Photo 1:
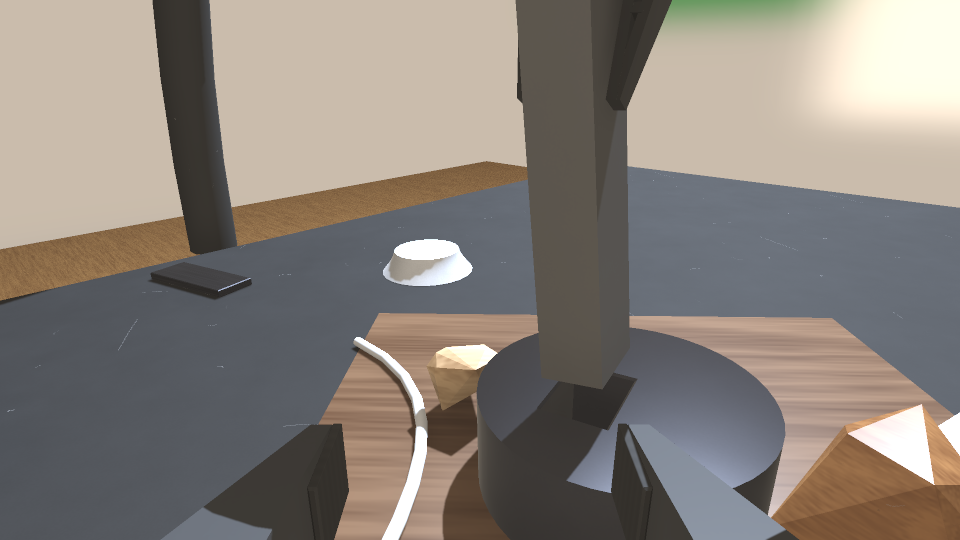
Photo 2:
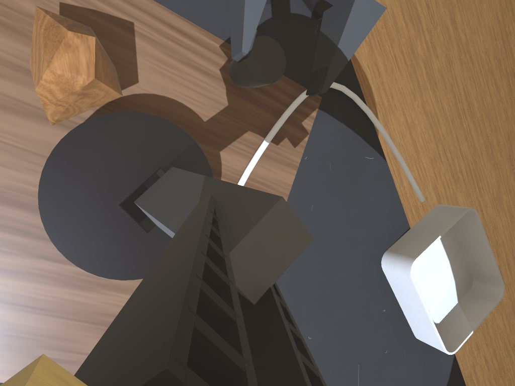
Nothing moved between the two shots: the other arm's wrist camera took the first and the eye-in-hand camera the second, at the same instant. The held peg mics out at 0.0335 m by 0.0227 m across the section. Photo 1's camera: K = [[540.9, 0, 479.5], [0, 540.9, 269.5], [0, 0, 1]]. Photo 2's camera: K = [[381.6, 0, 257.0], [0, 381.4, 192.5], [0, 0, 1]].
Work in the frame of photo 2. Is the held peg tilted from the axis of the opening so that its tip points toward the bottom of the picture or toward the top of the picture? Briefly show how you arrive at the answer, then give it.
Tip at (164,196)
50 mm back along its center line: (190,210)
If it were straight, that would be at (185,203)
The difference has a component of 6.7 px toward the bottom of the picture
At about 1.82 px/mm, that's 6.7 / 1.82 = 3.7 mm
Its back end leans asin(3.7 / 50) = 4° that way, so its tip points toward the top of the picture
Final answer: up

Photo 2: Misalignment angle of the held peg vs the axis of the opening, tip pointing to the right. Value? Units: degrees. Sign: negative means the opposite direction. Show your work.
Tip at (164,196)
50 mm back along its center line: (190,210)
If it were straight, that would be at (185,203)
The difference has a component of 5.3 px to the right
At about 1.8 px/mm, that's 5.3 / 1.8 = 2.9 mm
Its back end leans asin(2.9 / 50) = 3° that way, so its tip points to the left
Final answer: -3

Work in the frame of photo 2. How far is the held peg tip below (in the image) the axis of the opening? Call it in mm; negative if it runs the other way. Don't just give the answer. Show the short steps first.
Tip at (164,196), opening at (154,199)
Gap along the axis ≈ 16.5 mm
Pushed straight in, it lands at (159,194)
Its miss has a component of 4.9 px toward the top of the picture
Scale that way ≈ 1.43 px/mm
Offset = 4.9 / 1.43 = 3.4 mm
Final answer: -3.4

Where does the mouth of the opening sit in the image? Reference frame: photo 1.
(589,392)

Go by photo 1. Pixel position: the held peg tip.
(587,362)

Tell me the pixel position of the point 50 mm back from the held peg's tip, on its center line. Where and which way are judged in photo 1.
(582,233)

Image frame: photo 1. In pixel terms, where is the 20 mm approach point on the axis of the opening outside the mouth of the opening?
(592,348)

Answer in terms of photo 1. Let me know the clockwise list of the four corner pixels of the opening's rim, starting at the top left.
(575,363), (634,379), (606,428), (540,407)

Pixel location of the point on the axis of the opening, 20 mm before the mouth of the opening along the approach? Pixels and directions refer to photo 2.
(160,202)

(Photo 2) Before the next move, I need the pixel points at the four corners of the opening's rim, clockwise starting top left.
(120,205), (161,168), (185,195), (147,231)

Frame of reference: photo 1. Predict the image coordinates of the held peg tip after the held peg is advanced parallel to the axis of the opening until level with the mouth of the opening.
(585,399)

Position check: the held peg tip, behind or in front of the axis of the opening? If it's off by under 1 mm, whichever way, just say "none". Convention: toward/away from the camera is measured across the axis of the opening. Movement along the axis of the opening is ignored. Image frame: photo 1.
in front

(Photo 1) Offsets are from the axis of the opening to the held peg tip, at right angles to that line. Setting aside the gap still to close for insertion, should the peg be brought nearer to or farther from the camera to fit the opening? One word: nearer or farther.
farther
